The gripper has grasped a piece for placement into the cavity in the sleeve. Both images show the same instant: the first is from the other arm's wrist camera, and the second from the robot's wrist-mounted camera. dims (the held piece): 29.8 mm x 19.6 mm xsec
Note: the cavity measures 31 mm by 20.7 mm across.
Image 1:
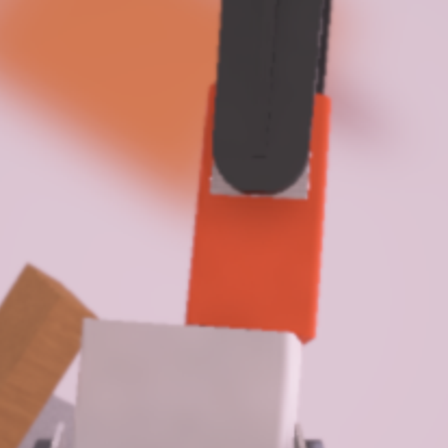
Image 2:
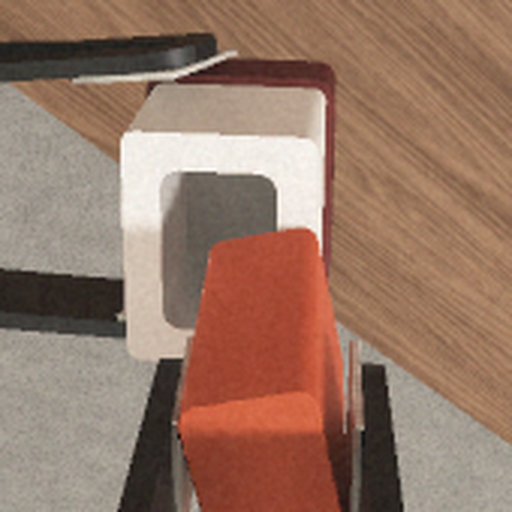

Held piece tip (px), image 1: (247, 335)
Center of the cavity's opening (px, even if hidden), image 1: (198, 332)
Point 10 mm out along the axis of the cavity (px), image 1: (202, 288)
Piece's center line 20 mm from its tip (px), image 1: (255, 252)
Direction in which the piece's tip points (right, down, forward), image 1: [-0.09, 0.98, -0.16]
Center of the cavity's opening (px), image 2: (218, 254)
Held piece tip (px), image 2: (277, 308)
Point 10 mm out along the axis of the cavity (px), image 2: (211, 277)
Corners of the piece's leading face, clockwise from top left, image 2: (206, 243), (315, 224), (345, 371), (241, 388)
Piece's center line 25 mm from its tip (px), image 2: (273, 375)
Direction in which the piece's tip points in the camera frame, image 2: [0.01, -0.34, 0.94]
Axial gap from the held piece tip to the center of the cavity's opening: 1 mm
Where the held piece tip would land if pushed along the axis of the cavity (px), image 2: (277, 306)
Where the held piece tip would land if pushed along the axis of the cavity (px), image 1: (247, 339)

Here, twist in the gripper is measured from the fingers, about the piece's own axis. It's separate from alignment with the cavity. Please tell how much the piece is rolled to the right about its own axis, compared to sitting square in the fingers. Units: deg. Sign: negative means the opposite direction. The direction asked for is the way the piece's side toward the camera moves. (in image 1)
+12

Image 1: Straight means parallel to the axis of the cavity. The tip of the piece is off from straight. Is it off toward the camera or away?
toward

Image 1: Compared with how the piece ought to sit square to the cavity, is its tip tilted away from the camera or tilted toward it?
Toward it

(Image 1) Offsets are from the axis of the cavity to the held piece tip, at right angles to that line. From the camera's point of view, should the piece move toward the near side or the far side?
Toward the near side.

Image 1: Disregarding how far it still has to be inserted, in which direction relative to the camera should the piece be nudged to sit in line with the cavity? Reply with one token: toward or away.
toward

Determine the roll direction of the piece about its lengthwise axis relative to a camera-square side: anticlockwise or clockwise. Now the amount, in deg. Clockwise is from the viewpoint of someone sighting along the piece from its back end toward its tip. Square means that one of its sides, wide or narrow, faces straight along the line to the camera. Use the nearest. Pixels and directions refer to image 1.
Anticlockwise, 5°

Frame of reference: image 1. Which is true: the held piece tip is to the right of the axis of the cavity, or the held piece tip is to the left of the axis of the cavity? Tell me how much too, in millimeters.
Right, 11 mm

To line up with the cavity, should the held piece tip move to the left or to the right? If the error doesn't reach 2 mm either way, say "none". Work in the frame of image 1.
Left

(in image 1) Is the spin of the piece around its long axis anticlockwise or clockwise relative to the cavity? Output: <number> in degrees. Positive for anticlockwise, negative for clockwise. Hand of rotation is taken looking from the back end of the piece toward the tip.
+12

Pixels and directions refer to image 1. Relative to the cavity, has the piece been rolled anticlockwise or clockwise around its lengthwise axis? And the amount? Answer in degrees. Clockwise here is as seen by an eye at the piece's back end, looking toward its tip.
Anticlockwise, 12°
